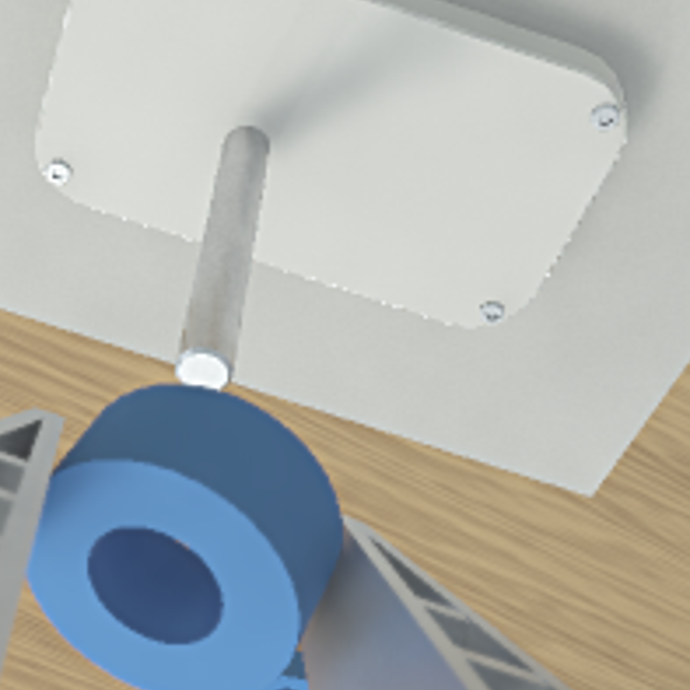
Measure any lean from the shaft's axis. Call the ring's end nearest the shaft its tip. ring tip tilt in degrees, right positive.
16

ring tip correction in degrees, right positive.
-16

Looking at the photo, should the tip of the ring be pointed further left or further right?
It should be pointed further left.

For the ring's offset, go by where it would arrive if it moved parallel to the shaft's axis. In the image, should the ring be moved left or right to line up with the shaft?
Left

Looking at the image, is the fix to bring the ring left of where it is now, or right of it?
The fix is to bring it left.

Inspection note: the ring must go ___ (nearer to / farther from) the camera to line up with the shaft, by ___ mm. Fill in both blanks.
Farther from, 19.1 mm

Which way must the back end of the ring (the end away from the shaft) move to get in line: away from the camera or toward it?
Away from the camera

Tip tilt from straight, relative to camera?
4° away from the camera.
